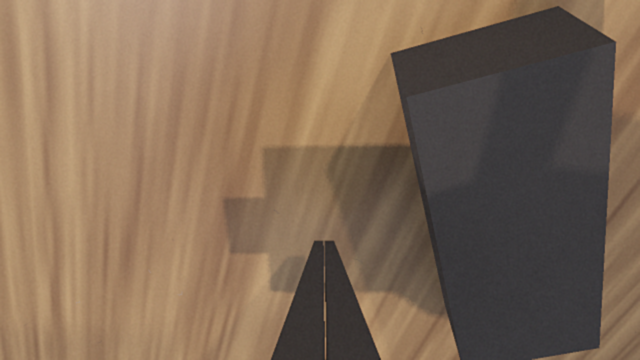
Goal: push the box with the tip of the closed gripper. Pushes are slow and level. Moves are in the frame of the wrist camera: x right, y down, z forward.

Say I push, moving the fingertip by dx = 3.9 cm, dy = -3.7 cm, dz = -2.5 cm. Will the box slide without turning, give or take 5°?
No.
